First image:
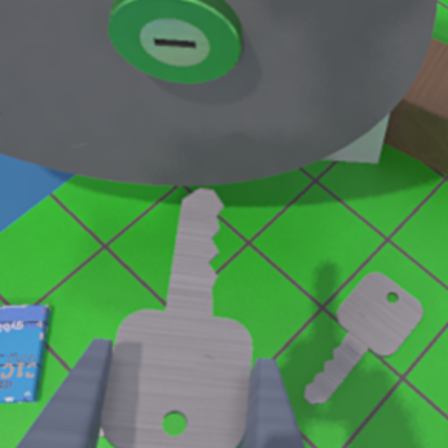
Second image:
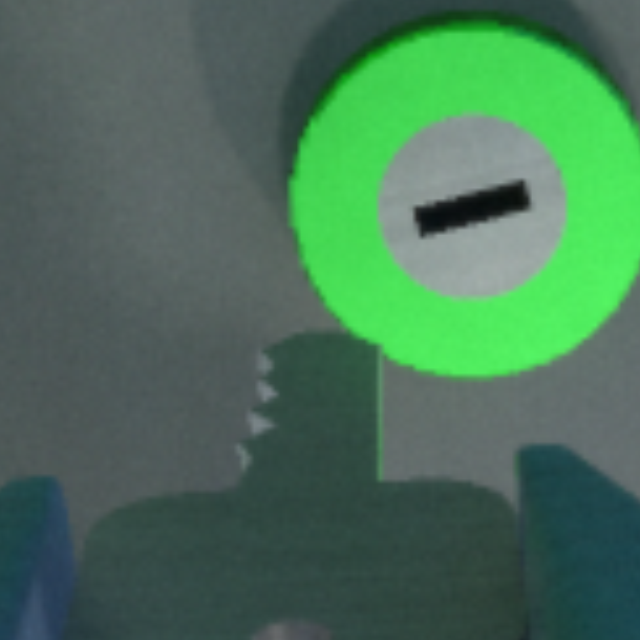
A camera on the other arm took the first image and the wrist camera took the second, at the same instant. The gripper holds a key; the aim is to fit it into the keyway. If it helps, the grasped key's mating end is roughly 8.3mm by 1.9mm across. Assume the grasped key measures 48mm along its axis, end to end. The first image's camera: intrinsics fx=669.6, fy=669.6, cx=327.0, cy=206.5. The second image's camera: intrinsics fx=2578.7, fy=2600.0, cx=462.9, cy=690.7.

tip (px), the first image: (206, 191)
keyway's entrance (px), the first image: (175, 43)
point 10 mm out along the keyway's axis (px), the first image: (168, 81)
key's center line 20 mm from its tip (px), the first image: (192, 289)
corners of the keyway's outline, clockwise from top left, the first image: (153, 37), (195, 40), (196, 48), (154, 45)
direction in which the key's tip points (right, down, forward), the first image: [0.04, -0.88, 0.47]
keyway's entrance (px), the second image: (472, 208)
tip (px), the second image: (317, 345)
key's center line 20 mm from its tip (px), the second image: (308, 472)
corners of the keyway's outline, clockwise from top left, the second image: (412, 208), (525, 178), (532, 208), (420, 237)
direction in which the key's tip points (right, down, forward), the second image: [-0.02, -0.48, 0.88]
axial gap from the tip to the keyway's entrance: 33 mm
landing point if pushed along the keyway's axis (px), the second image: (329, 188)
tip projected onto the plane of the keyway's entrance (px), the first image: (224, 59)
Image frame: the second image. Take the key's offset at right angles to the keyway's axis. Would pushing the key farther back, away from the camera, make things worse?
No
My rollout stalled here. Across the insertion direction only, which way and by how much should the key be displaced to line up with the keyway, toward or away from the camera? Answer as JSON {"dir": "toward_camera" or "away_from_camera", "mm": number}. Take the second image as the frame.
{"dir": "away_from_camera", "mm": 2}
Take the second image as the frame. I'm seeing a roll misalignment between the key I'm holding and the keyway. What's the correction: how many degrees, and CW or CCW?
12° CCW
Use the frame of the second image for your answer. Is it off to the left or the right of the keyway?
left
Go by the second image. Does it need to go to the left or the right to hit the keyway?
right
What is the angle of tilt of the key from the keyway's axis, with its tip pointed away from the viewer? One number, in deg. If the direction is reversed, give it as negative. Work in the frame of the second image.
0
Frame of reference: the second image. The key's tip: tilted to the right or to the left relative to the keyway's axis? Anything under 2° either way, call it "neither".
neither
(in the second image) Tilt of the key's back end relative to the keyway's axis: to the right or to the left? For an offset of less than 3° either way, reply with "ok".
ok
